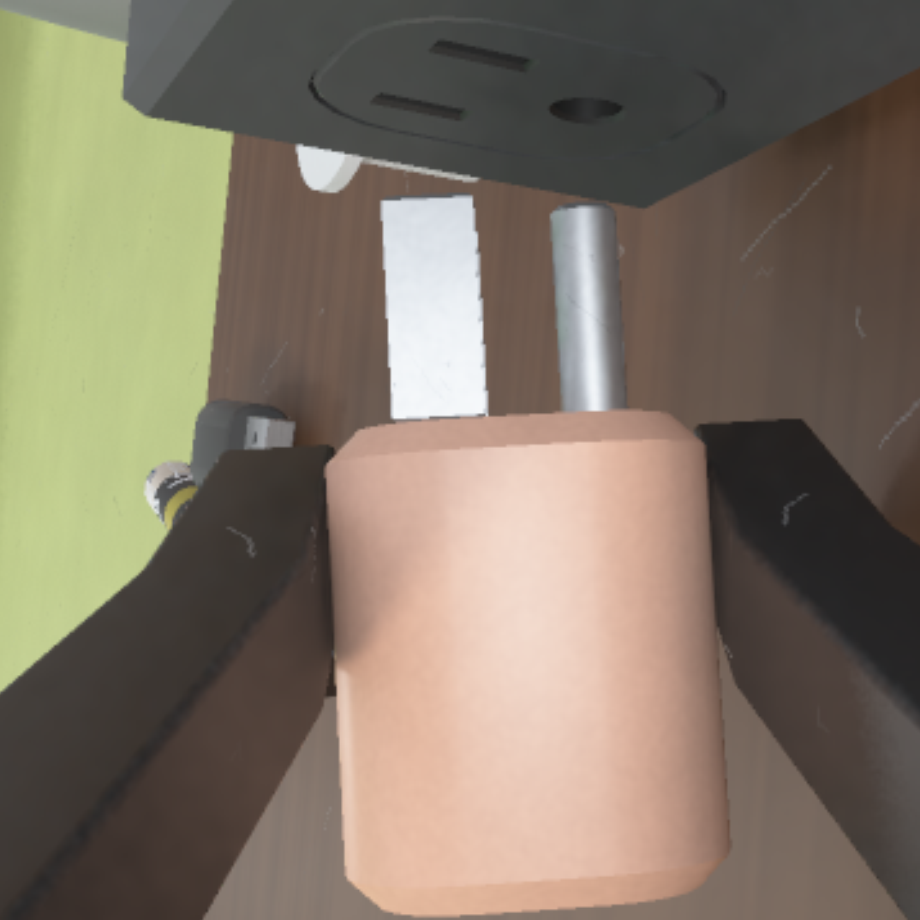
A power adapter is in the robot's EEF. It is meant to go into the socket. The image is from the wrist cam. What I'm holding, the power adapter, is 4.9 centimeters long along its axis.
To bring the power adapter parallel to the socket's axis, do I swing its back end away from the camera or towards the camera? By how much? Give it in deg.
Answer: Towards, 4 degrees
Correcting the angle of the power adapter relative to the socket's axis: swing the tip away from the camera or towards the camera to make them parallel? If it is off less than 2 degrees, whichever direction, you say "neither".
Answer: Away
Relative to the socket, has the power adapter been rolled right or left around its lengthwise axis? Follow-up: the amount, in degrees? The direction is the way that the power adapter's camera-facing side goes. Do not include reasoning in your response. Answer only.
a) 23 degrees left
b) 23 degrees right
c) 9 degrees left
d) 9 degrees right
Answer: a
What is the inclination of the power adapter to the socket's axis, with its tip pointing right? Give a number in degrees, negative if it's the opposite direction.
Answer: -7
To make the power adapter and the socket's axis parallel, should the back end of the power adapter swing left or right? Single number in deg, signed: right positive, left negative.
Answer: -7
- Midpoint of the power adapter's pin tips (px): (502, 211)
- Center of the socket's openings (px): (516, 96)
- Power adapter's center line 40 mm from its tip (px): (533, 762)
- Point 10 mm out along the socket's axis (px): (508, 227)
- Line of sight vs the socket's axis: 71 degrees
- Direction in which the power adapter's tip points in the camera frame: [-0.06, -1.00, 0.07]
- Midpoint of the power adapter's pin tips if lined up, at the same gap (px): (509, 214)
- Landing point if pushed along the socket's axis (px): (509, 92)
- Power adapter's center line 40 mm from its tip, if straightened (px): (469, 765)
